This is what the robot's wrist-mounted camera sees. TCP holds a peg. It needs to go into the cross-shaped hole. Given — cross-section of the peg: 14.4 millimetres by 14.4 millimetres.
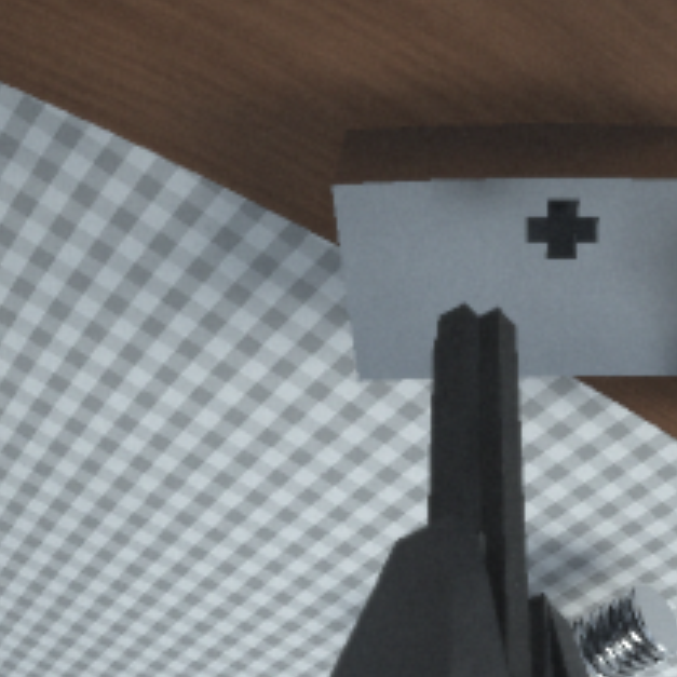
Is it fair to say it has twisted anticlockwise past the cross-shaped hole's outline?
Yes

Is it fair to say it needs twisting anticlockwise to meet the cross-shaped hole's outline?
No

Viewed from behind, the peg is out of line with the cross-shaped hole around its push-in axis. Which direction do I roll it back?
Clockwise

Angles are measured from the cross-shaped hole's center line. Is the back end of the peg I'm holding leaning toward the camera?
No.

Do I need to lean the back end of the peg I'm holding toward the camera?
Yes.

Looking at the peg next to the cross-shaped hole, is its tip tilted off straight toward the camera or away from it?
Its tip is tilted off toward the camera.

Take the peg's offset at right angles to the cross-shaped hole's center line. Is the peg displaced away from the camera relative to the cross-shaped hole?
Yes

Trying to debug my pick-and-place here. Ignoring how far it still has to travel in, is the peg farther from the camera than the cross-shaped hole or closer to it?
Farther

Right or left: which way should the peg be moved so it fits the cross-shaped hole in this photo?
right

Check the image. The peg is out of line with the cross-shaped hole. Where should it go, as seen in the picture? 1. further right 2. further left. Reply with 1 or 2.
1
